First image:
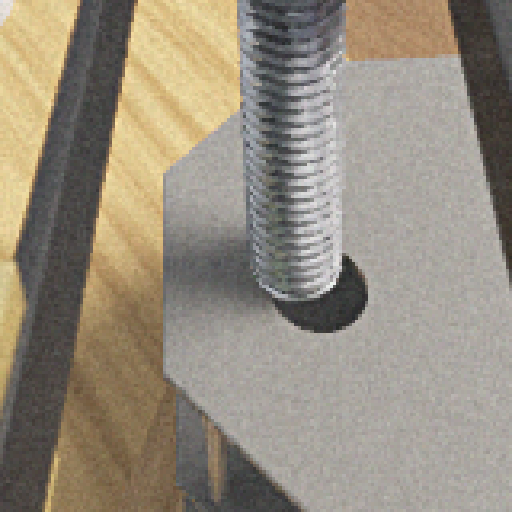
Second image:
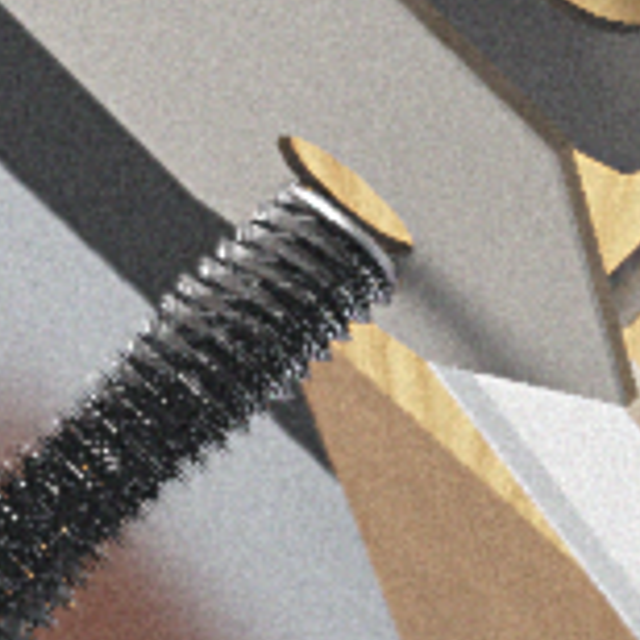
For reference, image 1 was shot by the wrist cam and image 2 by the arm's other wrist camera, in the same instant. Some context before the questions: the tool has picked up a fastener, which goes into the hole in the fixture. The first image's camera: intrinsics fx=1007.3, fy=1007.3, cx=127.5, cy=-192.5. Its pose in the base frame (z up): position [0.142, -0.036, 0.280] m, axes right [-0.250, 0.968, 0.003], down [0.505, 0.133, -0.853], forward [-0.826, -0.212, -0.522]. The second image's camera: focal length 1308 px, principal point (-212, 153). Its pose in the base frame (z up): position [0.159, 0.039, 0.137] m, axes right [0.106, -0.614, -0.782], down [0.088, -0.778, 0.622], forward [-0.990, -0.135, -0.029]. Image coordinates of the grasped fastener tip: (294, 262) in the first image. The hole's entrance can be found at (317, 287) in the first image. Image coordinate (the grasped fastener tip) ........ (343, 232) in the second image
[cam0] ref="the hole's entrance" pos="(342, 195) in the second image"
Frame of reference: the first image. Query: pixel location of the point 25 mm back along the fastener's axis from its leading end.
(293, 182)
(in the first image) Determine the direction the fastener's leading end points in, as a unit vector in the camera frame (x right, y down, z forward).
[0.09, 0.87, 0.48]
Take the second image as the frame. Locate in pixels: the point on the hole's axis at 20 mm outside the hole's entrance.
(226, 307)
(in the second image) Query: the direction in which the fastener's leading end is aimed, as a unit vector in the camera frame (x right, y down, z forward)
[0.72, -0.70, 0.00]
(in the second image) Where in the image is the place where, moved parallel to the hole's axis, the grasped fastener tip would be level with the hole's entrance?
(355, 221)
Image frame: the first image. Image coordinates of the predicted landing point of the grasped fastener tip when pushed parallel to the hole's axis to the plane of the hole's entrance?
(294, 269)
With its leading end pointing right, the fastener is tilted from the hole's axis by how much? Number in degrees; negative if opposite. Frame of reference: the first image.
0
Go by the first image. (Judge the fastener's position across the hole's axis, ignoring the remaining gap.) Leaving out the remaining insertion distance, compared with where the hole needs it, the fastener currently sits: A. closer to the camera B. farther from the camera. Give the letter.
B
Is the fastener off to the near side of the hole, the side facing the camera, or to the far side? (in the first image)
far
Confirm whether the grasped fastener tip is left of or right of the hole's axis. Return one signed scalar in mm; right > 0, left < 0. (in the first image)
-5
